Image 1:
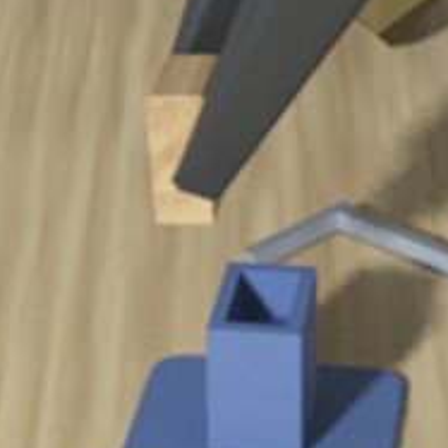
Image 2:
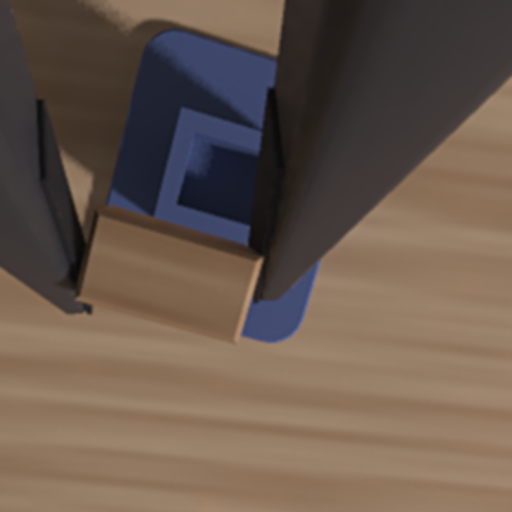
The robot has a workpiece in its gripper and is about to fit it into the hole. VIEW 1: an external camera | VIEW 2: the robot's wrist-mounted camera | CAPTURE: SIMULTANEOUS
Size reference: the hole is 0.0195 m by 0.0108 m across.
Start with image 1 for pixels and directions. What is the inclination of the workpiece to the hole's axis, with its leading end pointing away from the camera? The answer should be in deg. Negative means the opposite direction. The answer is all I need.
0
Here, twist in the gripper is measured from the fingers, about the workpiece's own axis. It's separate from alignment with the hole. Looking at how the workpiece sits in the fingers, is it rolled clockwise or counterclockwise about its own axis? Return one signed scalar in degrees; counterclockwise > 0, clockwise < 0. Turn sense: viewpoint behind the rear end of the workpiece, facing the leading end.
-19
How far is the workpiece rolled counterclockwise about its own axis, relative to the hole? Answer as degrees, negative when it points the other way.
0
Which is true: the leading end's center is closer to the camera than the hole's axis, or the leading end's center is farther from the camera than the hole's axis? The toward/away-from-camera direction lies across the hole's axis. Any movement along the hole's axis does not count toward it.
farther
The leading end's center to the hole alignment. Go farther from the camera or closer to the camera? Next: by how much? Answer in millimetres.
closer, 10.4 mm
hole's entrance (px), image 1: (262, 297)
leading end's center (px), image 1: (194, 202)
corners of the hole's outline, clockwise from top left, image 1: (240, 269), (300, 273), (286, 326), (224, 322)
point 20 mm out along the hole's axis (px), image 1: (262, 195)
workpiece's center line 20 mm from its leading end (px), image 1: (185, 100)
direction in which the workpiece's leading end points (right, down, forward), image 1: [0.10, 0.88, 0.46]
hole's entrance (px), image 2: (247, 187)
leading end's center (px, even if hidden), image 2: (170, 261)
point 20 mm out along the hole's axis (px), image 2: (260, 177)
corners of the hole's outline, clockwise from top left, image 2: (194, 131), (319, 169), (298, 240), (176, 204)
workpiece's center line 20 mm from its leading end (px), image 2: (168, 274)
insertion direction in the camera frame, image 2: [-0.06, -0.24, 0.97]
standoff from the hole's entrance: 13.7 mm
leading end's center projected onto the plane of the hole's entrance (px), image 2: (171, 259)
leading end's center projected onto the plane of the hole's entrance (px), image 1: (196, 270)
